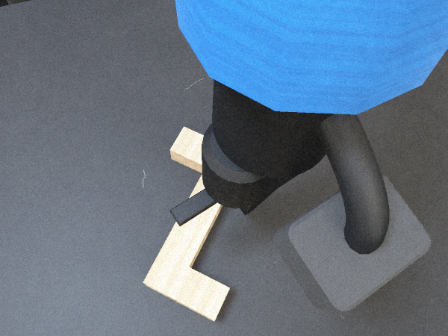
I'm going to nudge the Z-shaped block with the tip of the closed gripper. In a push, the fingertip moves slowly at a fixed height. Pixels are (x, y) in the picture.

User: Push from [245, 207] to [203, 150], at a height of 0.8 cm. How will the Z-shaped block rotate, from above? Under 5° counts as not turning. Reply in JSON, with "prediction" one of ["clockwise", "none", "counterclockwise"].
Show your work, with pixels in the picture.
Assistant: In the picture, it goes mostly up.
The center of mass is at [198, 217].
The push's line passes right of the center of mass.
Pushing up, right of the center of mass, turns it counterclockwise.
Answer: {"prediction": "counterclockwise"}
